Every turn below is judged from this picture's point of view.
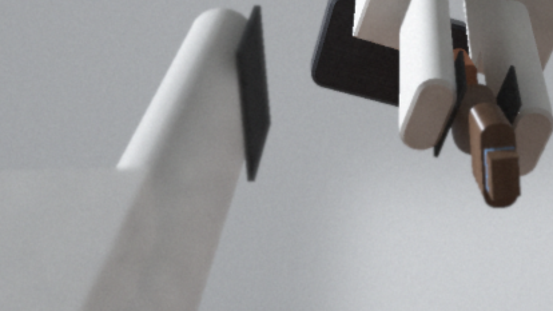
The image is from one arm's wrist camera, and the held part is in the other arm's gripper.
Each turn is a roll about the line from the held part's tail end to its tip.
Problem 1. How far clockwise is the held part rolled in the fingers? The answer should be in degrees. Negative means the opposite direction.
-22
